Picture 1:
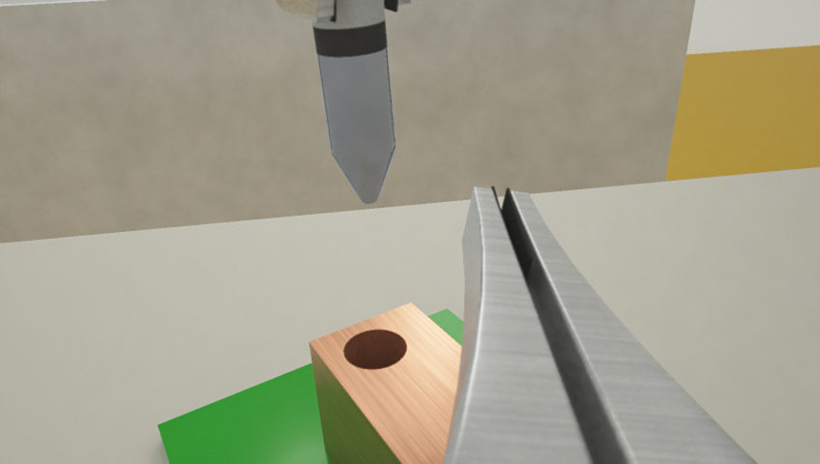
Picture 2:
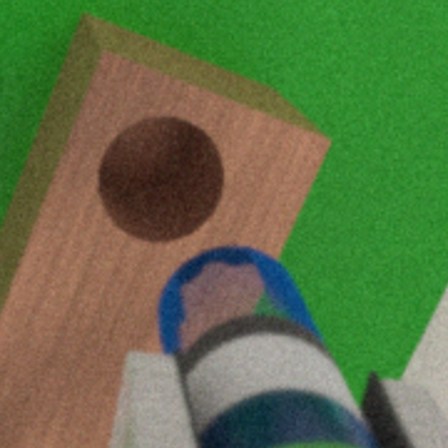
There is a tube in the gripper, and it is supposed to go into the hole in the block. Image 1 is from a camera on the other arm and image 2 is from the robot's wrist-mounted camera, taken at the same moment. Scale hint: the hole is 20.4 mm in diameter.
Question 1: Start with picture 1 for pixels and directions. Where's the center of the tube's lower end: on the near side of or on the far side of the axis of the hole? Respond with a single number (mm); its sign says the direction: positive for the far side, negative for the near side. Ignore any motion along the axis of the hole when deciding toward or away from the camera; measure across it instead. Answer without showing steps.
0

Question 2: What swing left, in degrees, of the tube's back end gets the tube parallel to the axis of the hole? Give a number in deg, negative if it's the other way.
-2

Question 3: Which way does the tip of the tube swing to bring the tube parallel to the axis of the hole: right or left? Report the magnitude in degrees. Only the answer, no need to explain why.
left, 2°

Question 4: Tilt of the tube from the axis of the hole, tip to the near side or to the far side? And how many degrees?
far side, 2°

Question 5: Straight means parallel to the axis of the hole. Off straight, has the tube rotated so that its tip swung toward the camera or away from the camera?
Away from the camera
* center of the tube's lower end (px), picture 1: [369, 200]
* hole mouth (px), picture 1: [375, 348]
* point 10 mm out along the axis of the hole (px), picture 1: [373, 322]
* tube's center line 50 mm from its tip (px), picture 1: [347, 12]
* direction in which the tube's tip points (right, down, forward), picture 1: [0.07, 0.87, 0.50]
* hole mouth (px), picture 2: [161, 180]
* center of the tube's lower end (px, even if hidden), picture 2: [216, 278]
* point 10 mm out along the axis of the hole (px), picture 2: [168, 194]
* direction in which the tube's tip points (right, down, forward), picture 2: [0.01, -0.41, 0.91]
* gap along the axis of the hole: 52 mm
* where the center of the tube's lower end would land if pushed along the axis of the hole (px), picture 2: [169, 188]
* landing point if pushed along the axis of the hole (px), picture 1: [381, 347]
